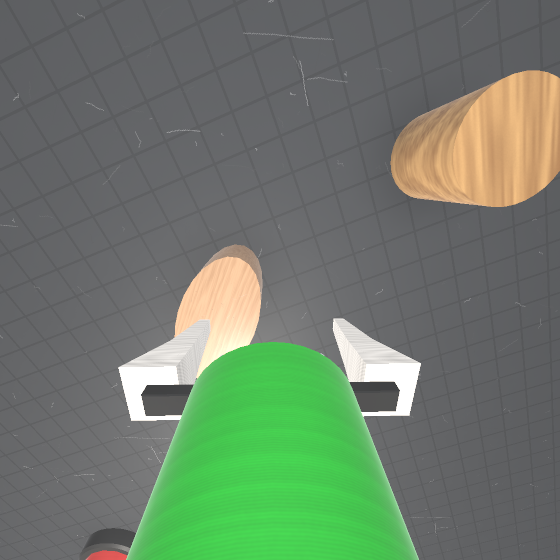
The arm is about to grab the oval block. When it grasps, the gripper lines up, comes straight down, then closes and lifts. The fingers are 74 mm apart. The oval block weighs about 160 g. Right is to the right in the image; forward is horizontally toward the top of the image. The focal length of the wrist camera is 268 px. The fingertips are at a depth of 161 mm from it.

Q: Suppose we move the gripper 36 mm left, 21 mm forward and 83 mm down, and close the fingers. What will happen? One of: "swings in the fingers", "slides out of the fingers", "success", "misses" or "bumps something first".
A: slides out of the fingers
